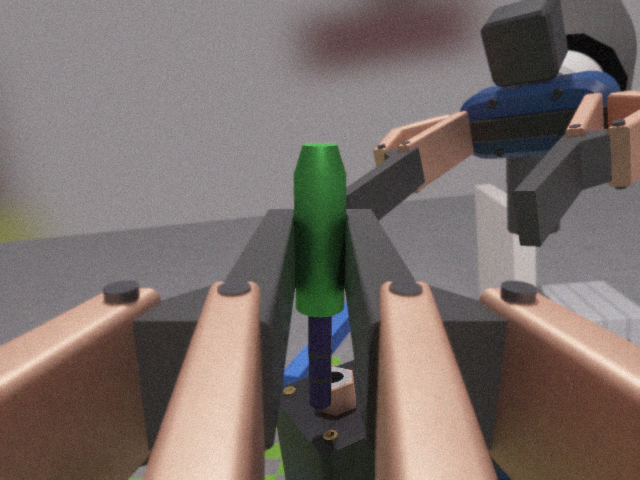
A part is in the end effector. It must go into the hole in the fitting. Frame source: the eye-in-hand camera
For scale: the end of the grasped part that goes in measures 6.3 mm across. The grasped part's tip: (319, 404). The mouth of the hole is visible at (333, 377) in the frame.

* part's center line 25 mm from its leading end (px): (319, 323)
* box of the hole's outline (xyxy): [322, 371, 343, 383]
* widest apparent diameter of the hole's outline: 22 px
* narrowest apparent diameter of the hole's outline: 11 px
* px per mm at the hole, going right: 3.2
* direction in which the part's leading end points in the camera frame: [0.00, 0.96, 0.29]
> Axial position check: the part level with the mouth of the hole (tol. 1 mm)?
yes
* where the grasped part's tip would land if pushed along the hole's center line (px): (320, 406)
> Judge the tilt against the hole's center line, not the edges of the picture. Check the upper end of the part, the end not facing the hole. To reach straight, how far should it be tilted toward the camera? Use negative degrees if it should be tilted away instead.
-4°
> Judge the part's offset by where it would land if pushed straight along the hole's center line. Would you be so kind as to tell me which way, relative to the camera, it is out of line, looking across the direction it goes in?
Toward the camera
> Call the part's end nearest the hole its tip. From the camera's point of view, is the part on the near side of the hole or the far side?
The near side.
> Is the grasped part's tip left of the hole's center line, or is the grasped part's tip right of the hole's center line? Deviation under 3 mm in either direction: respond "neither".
left
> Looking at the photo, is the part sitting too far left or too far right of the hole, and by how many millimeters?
Too far left, 4.9 mm
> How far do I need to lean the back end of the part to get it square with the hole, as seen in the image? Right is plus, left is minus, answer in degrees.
-7°
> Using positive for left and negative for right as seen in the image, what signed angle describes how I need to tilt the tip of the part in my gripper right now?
-7°
